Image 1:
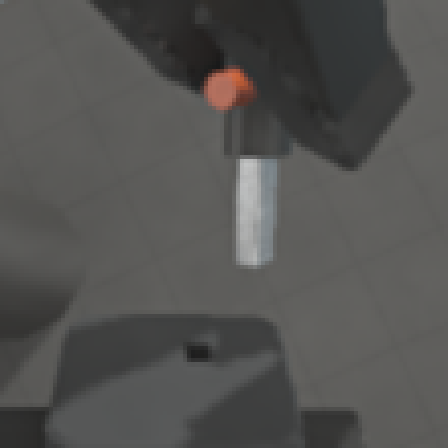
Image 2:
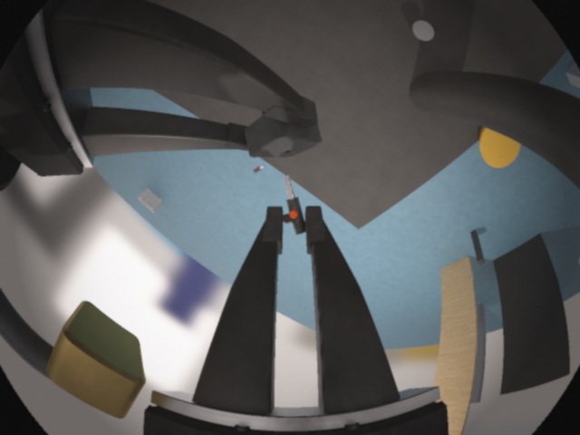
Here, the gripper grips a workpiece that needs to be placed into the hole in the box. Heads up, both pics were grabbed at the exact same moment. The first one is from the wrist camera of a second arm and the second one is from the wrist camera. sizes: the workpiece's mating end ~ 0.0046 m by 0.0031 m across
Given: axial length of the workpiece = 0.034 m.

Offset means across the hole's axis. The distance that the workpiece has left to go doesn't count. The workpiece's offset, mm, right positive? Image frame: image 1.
6.7 mm
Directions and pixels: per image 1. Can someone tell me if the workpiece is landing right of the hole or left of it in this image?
It's landing right of it.
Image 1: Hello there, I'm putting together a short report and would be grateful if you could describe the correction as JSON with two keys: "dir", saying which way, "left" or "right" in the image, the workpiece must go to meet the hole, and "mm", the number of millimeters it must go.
{"dir": "left", "mm": 6.7}
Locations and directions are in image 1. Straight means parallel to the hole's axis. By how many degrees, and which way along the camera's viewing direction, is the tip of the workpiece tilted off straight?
5.3° toward the camera
